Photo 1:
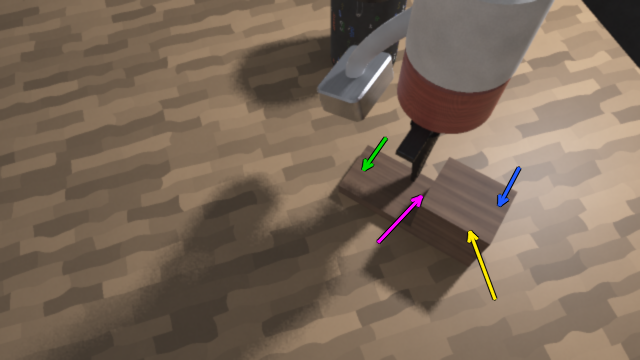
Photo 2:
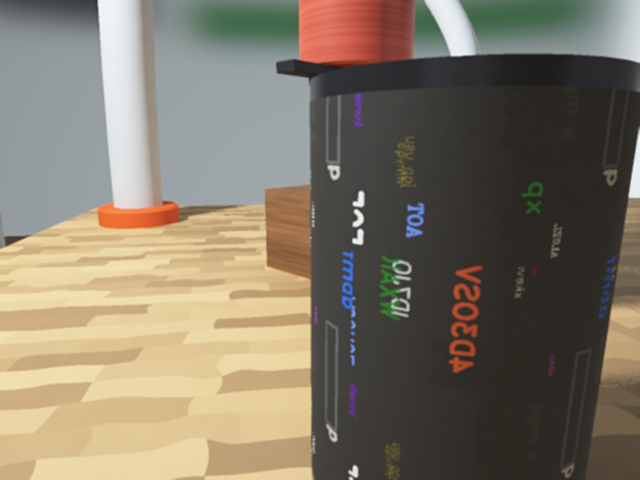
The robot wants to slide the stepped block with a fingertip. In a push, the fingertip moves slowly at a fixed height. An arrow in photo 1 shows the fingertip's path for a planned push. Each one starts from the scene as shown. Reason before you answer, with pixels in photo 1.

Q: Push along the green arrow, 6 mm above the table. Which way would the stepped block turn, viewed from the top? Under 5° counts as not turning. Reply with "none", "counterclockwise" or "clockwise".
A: Center of mass: [442, 207]
Path: [385, 138] to [364, 169]
Looking along the push, its line passes 81 mm right of the center of mass.
Pushing on the right turns it counterclockwise.
Answer: counterclockwise

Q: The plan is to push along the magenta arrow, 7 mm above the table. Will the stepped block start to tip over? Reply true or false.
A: Center of mass: [442, 207]
Path: [378, 241] to [420, 197]
The push is 7 mm up, and the edge of the base is 31 mm past the center of mass.
Tipping takes table friction over about 4.4, and most tables have less.
Answer: false
